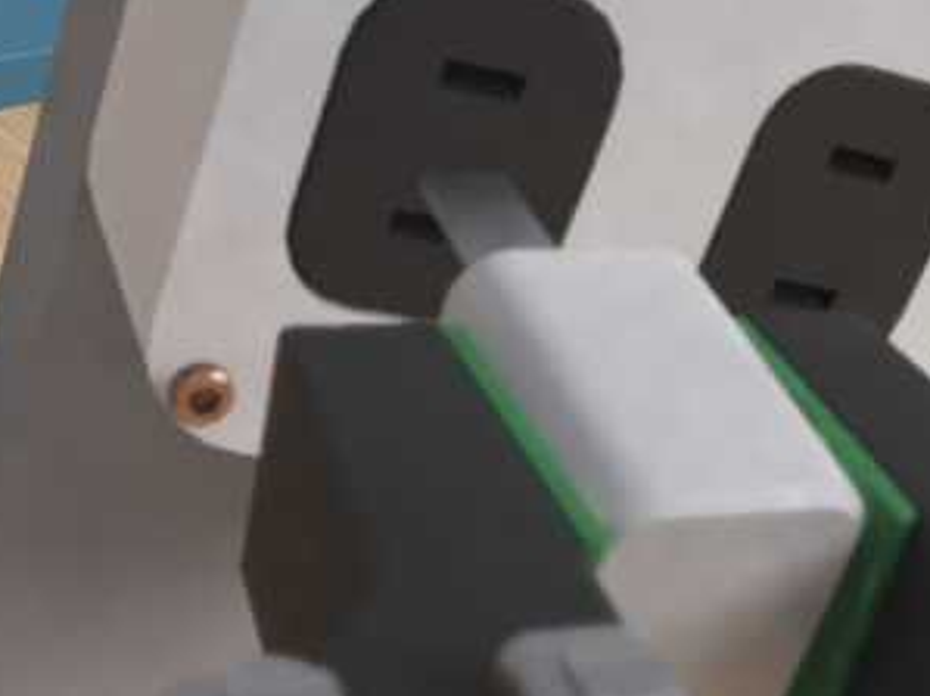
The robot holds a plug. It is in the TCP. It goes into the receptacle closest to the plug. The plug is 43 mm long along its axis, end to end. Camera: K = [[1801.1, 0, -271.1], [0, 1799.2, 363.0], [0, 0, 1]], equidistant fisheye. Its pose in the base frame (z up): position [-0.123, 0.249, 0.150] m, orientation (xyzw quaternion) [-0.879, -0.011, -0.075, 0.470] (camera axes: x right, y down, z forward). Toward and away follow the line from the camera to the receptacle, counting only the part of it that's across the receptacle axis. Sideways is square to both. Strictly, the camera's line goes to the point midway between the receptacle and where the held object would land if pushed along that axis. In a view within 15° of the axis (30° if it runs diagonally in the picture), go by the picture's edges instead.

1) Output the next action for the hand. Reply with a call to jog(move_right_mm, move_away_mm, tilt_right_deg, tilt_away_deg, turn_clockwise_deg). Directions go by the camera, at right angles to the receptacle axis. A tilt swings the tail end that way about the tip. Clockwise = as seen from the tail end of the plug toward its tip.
jog(5.0, -0.9, 0, -3, 9)

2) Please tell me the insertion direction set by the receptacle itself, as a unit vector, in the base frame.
[0.07, 1.00, 0.00]

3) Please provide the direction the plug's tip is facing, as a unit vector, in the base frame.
[0.04, 1.00, 0.04]

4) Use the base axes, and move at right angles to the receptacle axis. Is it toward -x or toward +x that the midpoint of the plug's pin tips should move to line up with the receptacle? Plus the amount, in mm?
2.6 mm +x
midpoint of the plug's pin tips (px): [442, 255]
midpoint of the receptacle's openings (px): [456, 156]
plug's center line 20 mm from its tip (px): [542, 425]
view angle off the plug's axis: 39°
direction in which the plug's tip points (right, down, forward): [-0.01, -0.58, 0.81]
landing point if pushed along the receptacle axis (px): [408, 200]
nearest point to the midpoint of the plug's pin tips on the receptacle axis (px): [493, 209]
